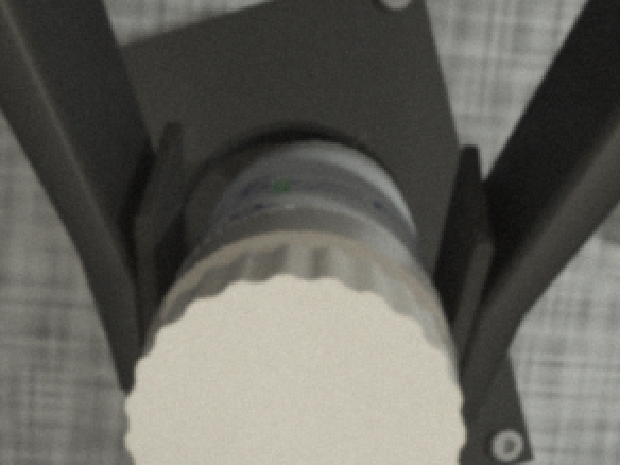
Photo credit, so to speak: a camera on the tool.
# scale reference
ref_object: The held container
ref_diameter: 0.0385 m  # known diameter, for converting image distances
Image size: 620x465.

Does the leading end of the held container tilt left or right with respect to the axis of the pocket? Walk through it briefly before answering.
Leading end at (310, 243)
50 mm back along its center line: (302, 332)
If it were straight, that would be at (358, 242)
The difference has a component of 52.3 px left
At about 7.12 px/mm, that's 52.3 / 7.12 = 7.3 mm
Its rear end leans asin(7.3 / 50) = 8° that way, so its leading end points right
Final answer: right
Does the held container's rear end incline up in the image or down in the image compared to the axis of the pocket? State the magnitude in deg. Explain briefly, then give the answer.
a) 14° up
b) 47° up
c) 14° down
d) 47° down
Leading end at (310, 243)
50 mm back along its center line: (302, 332)
If it were straight, that would be at (358, 242)
The difference has a component of 90.7 px down in the image
At about 7.25 px/mm, that's 90.7 / 7.25 = 12.5 mm
Its rear end leans asin(12.5 / 50) = 14° that way, so its leading end points up in the image
Final answer: c
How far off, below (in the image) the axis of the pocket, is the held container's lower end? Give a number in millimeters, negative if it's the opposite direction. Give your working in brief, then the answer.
Leading end at (310, 243), pocket at (292, 250)
Gap along the axis ≈ 6.6 mm
Pushed straight in, it lands at (306, 243)
Its miss has a component of 7.2 px up in the image
Scale that way ≈ 5.08 px/mm
Offset = 7.2 / 5.08 = 1.4 mm
Final answer: -1.4
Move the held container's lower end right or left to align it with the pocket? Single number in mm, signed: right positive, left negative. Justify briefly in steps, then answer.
Leading end at (310, 243), pocket at (292, 250)
Gap along the axis ≈ 6.6 mm
Pushed straight in, it lands at (306, 243)
Its miss has a component of 13.8 px right
Scale that way ≈ 4.94 px/mm
Offset = 13.8 / 4.94 = 2.8 mm
Final answer: -2.8
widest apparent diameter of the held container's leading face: 178 px
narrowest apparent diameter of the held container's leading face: 175 px
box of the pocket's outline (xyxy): [175, 128, 406, 365]
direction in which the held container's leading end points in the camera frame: [0.10, -0.44, 0.89]
